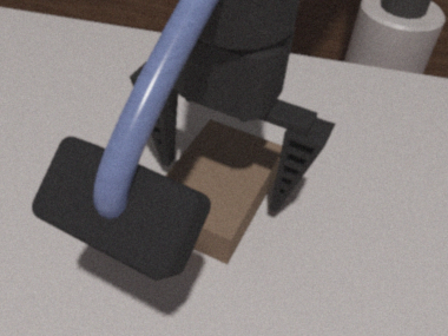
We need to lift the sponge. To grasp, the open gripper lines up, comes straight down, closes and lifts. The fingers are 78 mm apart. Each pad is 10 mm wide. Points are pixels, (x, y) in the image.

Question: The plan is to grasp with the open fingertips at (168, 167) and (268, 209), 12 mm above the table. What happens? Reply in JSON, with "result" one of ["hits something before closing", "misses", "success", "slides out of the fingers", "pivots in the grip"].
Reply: {"result": "success"}
